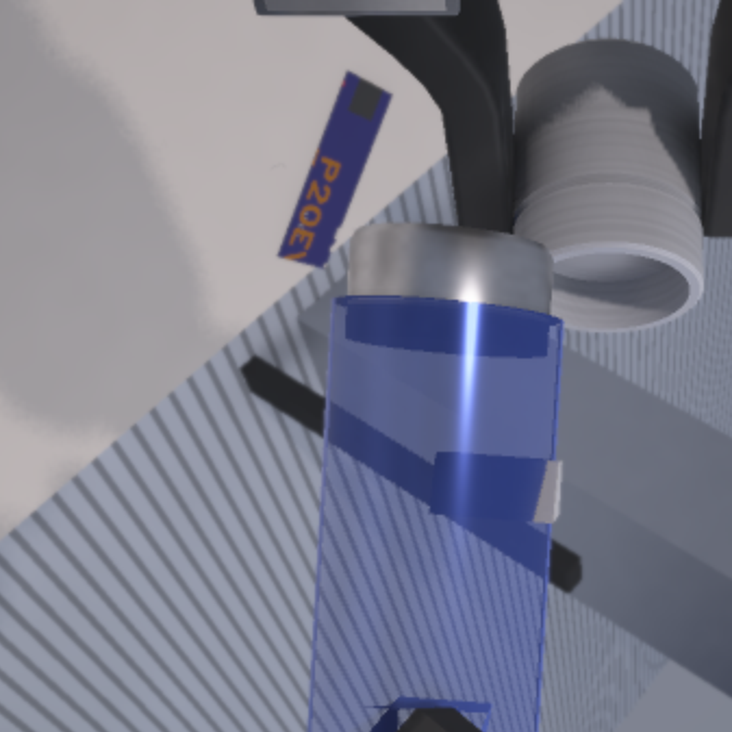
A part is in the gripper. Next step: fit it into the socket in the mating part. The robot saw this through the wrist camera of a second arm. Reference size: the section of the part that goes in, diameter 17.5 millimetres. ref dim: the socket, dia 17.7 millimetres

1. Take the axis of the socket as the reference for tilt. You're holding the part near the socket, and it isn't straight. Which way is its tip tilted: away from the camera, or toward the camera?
toward

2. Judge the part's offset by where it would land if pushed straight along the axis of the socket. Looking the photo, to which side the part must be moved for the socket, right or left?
Right

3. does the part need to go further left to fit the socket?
no

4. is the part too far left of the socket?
yes

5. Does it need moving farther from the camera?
Yes.

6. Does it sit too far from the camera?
No.

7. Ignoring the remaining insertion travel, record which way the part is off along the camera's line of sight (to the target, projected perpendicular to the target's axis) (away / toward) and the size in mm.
Toward, 23.0 mm

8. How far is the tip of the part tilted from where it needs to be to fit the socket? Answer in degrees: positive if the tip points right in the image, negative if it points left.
+4°

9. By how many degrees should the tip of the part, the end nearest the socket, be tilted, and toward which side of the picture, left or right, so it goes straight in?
4° to the left
